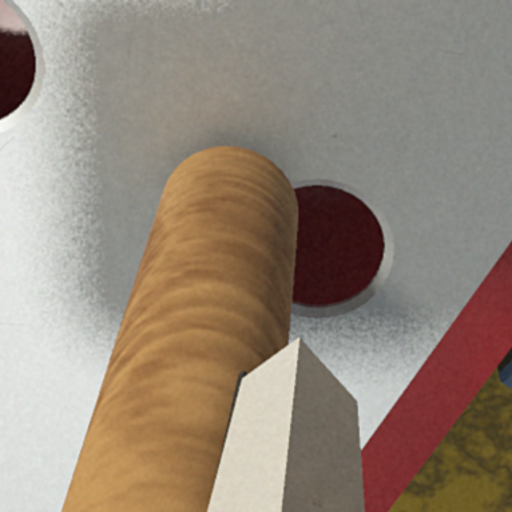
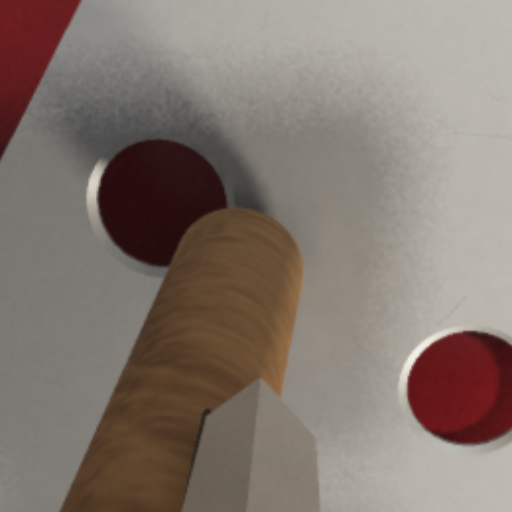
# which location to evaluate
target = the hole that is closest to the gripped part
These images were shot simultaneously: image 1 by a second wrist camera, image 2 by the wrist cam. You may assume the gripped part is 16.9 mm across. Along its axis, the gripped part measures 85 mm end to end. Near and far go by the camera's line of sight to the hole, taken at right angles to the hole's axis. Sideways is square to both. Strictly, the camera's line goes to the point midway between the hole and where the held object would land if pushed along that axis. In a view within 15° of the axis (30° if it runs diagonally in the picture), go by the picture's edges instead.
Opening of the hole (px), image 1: (317, 250)
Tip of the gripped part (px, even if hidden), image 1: (230, 208)
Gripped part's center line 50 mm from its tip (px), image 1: (192, 405)
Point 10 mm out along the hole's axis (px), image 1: (316, 286)
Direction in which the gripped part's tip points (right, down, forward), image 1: [-0.02, -0.48, 0.88]
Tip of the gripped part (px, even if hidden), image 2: (240, 266)
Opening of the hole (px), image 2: (160, 206)
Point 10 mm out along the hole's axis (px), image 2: (146, 228)
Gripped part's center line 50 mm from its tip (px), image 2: (182, 450)
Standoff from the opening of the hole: 2.7 mm
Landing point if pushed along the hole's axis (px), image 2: (242, 260)
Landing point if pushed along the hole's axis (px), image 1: (231, 199)
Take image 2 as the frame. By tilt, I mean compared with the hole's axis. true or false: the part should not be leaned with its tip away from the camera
false
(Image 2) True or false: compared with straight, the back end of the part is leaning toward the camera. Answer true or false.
false
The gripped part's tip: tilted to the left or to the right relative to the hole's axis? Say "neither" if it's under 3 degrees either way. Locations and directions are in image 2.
neither
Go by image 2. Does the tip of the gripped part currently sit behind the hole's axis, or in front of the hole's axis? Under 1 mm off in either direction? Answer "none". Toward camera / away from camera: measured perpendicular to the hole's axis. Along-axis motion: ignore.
Behind
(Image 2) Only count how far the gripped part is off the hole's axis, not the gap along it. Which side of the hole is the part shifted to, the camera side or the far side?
The far side, 1.4 mm.
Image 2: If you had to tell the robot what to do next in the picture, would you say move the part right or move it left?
I'd say move it left.
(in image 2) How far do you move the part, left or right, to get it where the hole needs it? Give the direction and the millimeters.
12.7 mm left
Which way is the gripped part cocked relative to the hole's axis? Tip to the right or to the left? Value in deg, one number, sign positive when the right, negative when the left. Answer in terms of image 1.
1
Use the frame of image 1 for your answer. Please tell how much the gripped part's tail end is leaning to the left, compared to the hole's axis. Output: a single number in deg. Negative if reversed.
1
